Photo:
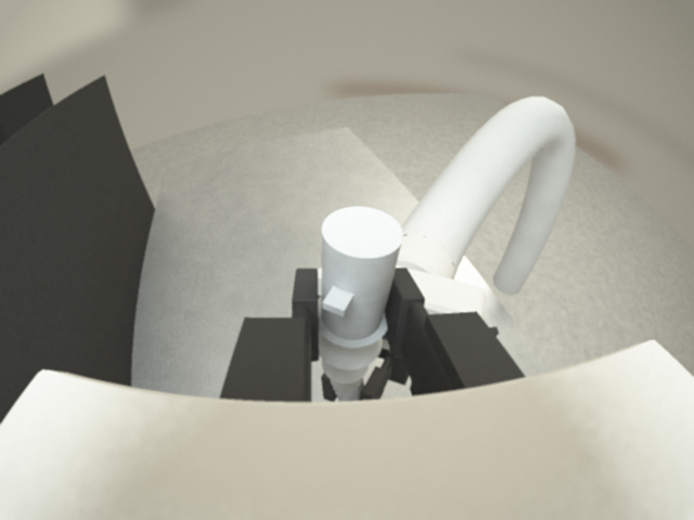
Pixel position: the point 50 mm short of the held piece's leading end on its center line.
(354, 297)
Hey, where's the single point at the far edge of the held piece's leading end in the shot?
(339, 342)
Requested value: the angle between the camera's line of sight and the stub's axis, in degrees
23°
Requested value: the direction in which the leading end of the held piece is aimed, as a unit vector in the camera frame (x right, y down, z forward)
[-0.07, 0.72, 0.69]
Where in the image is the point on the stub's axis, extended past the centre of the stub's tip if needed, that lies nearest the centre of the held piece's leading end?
(341, 361)
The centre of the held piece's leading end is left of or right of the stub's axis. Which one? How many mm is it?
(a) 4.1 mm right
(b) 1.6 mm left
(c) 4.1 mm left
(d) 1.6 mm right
d
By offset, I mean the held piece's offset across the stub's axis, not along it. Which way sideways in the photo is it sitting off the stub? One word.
right
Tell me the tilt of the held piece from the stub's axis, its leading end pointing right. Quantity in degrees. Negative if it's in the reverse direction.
-10
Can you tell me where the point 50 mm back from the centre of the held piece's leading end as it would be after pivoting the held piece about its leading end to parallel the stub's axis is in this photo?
(328, 300)
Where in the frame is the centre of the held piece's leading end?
(345, 362)
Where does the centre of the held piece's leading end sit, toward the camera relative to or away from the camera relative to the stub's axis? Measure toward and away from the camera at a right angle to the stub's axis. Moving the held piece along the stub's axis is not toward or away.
toward
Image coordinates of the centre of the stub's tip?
(346, 377)
